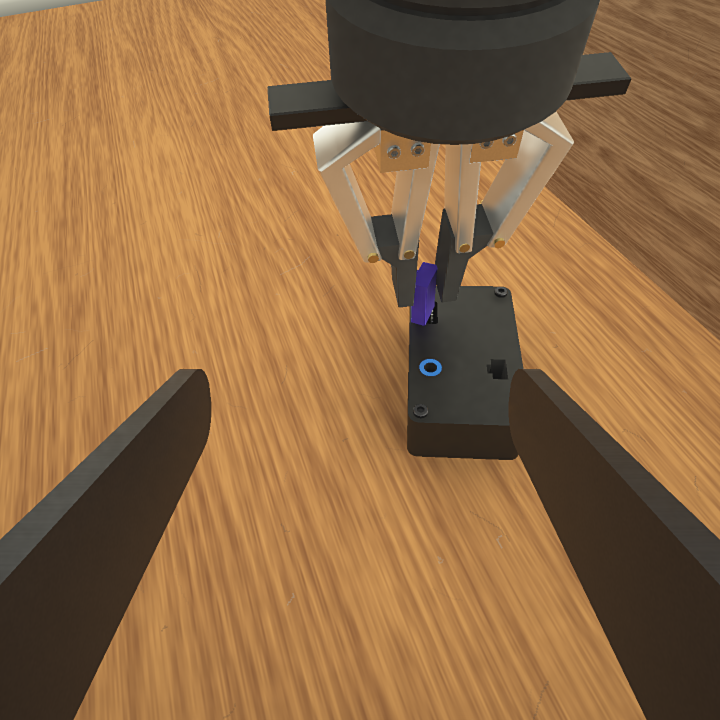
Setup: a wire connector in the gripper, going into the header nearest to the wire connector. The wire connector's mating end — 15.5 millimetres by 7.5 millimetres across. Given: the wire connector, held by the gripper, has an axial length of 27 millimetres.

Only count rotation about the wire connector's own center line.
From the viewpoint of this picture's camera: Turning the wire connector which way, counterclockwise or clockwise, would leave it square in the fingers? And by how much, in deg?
Counterclockwise, 31°
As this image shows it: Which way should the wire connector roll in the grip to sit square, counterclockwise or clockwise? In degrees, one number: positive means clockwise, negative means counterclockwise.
-31
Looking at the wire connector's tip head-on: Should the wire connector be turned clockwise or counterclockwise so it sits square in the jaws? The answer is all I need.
Clockwise
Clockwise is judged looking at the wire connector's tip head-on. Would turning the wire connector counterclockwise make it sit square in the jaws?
No
